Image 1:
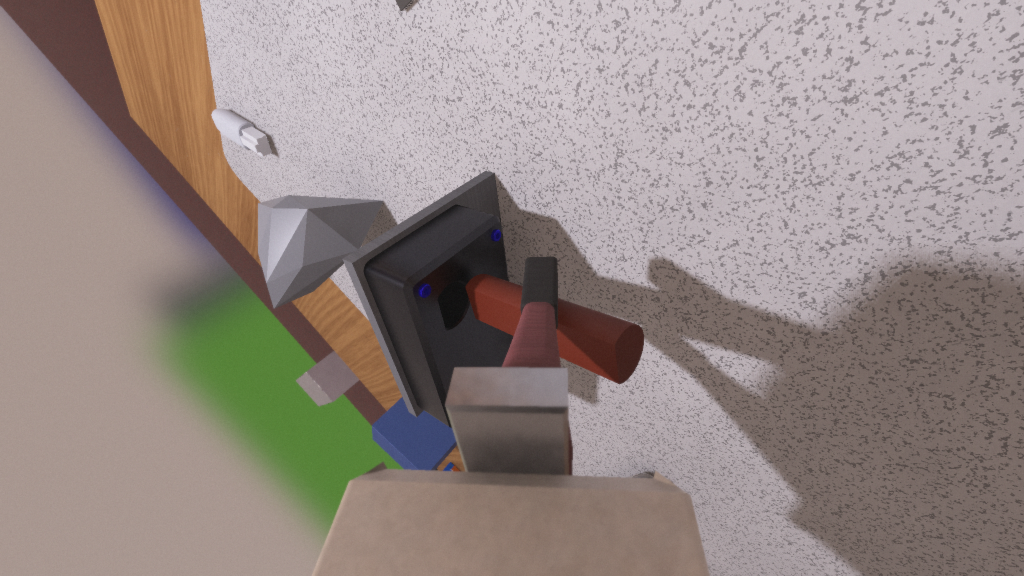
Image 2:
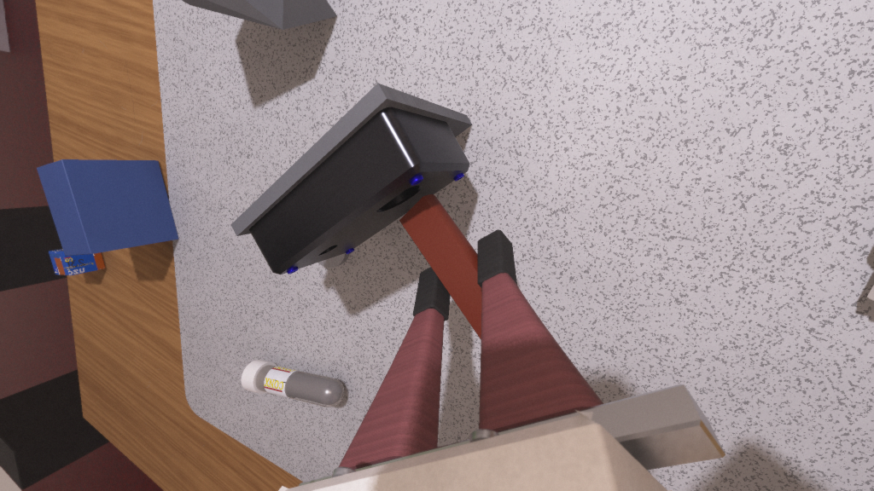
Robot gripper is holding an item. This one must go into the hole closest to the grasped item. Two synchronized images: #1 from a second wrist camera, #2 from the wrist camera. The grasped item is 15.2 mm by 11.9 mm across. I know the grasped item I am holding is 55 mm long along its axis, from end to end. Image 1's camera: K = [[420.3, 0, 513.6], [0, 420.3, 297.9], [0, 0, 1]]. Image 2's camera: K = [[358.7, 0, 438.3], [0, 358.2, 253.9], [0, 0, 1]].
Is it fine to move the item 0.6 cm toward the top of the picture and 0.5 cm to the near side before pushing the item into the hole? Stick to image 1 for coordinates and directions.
No. That move goes the wrong way. Tilt the item's back end 12.4 degrees to the far side, pivoting on its tip. Shift the item 0.6 cm toward the bottom of the picture and 0.5 cm to the near side. Then slide it straight in.
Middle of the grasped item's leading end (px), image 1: [480, 296]
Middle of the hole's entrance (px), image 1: [453, 305]
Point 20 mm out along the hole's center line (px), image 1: [502, 328]
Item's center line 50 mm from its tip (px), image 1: [609, 347]
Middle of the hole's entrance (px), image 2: [399, 199]
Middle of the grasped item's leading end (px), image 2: [417, 208]
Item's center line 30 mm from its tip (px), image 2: [467, 279]
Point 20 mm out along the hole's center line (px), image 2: [429, 252]
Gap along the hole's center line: 0.5 cm
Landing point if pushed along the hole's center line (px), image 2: [411, 197]
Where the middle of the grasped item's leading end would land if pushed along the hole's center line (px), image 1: [469, 292]
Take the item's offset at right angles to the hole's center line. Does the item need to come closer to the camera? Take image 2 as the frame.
Yes.
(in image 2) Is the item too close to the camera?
No.
